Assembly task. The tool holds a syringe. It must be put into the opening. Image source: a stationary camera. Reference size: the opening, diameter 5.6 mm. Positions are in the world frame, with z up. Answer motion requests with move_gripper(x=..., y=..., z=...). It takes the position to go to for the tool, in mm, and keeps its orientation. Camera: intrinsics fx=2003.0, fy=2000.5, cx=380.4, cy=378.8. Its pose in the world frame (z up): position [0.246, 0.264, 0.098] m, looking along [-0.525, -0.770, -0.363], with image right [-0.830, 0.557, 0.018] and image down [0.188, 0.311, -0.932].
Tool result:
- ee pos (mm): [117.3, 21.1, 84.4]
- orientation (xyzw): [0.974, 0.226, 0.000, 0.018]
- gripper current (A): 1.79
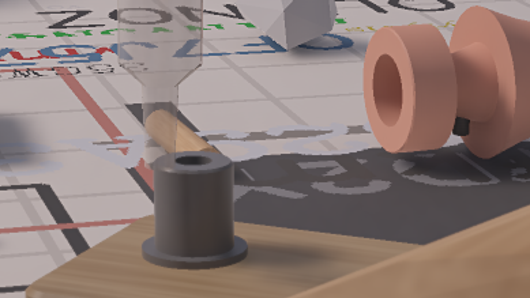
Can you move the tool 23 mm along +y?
move_gripper(x=117.3, y=44.1, z=84.4)
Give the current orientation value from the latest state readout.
[0.974, 0.226, 0.000, 0.018]
